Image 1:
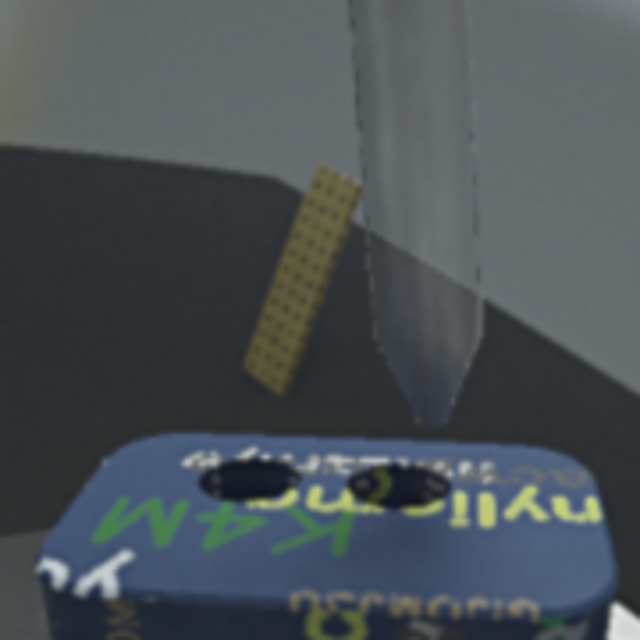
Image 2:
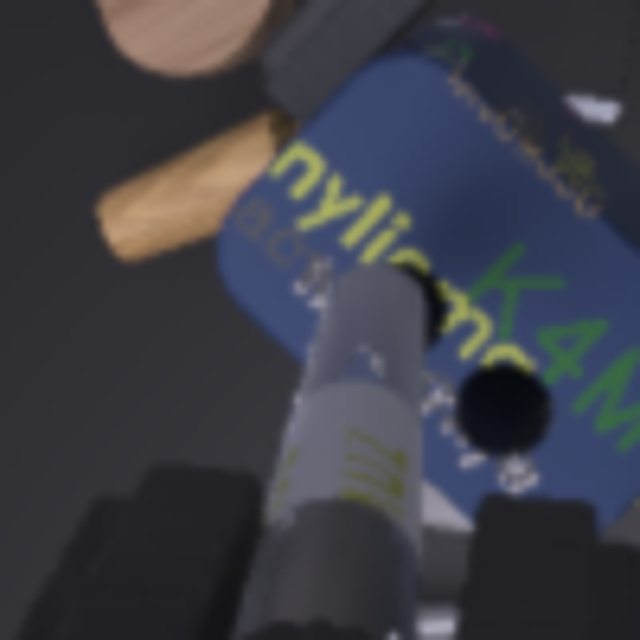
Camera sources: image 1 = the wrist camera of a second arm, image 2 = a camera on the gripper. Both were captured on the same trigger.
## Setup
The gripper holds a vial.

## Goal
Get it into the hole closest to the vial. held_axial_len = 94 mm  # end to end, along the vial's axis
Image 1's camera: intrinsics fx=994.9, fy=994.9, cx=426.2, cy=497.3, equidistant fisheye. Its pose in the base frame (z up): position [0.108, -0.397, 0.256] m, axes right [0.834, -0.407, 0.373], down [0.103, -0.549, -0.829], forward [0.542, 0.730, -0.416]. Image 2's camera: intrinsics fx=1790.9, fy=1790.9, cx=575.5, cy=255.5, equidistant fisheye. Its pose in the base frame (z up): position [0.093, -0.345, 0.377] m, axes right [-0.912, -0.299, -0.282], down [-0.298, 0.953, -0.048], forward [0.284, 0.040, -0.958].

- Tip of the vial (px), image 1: x=432, y=421
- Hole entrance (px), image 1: x=398, y=485
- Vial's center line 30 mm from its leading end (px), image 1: x=413, y=74
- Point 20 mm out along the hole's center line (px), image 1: x=401, y=273
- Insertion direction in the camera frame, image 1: [-0.02, 0.89, 0.45]
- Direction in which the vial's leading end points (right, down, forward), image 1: [0.05, 0.86, 0.50]
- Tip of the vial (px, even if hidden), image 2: x=377, y=293
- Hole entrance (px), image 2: x=398, y=311
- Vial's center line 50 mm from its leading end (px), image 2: x=352, y=462
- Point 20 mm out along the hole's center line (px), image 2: x=370, y=363
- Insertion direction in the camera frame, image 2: [0.02, -0.19, 0.98]
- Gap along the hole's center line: 7.2 mm
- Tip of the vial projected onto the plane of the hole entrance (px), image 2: x=386, y=277
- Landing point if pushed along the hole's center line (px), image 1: x=430, y=494
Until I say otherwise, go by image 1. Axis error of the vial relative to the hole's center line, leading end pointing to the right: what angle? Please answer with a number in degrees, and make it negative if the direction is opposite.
4
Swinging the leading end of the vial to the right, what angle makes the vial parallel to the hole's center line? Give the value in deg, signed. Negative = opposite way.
-4
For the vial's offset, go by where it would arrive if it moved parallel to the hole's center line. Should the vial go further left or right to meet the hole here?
left
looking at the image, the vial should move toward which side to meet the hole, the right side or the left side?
the left side
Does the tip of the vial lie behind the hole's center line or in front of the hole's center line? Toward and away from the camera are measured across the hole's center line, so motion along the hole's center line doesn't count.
In front
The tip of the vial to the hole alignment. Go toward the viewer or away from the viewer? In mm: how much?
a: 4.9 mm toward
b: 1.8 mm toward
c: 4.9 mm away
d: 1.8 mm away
d
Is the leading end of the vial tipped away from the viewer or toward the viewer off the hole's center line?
Away
